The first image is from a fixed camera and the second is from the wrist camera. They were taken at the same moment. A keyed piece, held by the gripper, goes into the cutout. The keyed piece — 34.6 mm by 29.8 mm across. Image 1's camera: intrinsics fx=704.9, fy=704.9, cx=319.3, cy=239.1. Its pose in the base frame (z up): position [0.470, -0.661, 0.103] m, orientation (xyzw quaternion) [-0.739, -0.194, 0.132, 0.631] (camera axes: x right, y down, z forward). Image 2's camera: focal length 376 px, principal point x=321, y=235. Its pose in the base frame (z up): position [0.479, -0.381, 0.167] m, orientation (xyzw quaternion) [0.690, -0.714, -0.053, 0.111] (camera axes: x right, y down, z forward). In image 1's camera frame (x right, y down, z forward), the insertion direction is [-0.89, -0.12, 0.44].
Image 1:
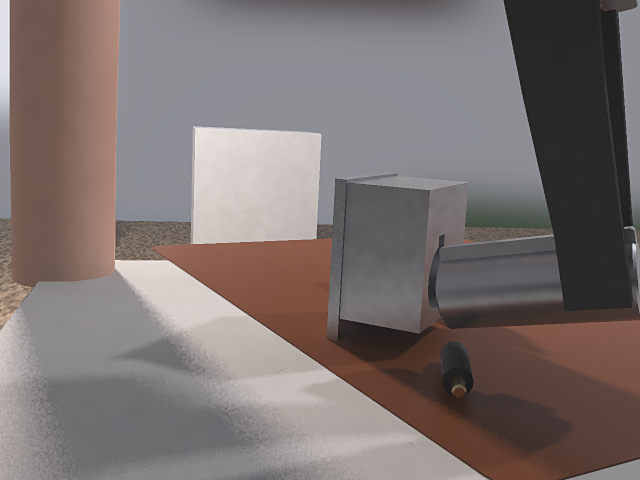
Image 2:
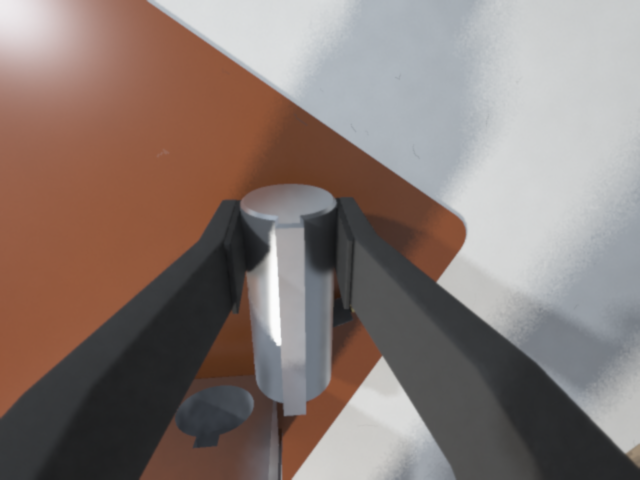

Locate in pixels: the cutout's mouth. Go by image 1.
x=438, y=277
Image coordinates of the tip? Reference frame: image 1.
x=447, y=293
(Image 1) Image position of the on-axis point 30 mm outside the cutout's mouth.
x=503, y=286
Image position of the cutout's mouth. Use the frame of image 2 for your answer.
x=215, y=408
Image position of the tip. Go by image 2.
x=293, y=374
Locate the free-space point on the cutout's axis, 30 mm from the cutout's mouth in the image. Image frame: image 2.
x=208, y=341
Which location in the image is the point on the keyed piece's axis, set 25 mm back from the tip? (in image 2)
x=292, y=324
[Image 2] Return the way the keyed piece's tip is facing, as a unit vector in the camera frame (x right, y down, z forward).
[-0.01, 0.90, 0.44]
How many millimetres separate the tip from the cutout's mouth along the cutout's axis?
13.8 mm
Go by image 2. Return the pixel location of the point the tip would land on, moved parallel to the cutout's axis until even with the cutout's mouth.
x=295, y=404
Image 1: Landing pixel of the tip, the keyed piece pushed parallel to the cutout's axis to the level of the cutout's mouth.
x=416, y=288
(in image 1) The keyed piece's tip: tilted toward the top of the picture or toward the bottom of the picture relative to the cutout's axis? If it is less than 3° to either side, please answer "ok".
Down
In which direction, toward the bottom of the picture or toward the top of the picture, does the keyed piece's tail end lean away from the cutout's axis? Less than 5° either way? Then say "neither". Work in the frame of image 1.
Up
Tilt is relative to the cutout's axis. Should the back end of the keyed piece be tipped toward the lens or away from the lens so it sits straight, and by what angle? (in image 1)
Away from the lens, 3.9°
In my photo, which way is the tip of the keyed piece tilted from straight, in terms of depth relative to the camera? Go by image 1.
Away from the camera
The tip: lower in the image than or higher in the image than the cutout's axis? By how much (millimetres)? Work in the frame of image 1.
Lower, 6.5 mm
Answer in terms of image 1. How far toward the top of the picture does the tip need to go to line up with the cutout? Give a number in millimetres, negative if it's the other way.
+6.5
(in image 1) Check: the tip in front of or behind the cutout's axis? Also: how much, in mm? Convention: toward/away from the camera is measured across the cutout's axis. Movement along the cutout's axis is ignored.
In front, 31.5 mm
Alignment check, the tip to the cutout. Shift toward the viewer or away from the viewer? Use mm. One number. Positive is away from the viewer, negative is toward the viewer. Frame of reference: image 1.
+31.5
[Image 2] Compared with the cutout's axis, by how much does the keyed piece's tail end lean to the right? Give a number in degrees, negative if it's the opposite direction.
-0.9
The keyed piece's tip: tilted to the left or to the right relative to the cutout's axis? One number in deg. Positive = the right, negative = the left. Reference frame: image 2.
+0.9
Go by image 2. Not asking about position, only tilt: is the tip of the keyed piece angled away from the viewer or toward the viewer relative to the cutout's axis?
Away
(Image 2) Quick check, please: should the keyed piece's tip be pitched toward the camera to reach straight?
Yes
